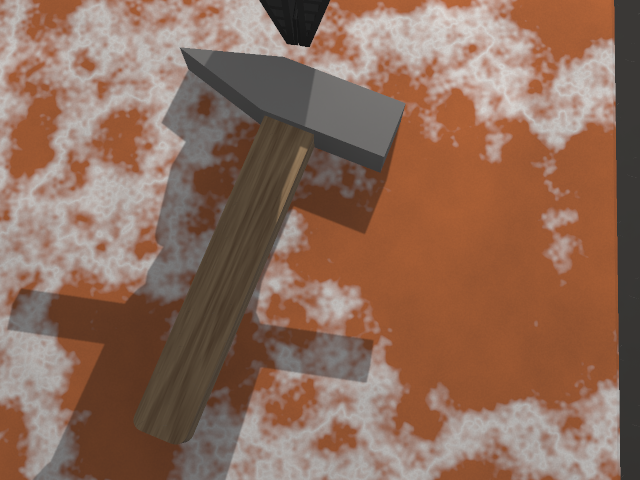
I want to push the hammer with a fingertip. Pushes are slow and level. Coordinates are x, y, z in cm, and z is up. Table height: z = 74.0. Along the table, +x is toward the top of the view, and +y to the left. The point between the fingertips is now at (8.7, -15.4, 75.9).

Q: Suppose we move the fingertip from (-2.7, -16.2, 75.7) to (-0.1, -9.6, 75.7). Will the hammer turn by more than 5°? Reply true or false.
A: true
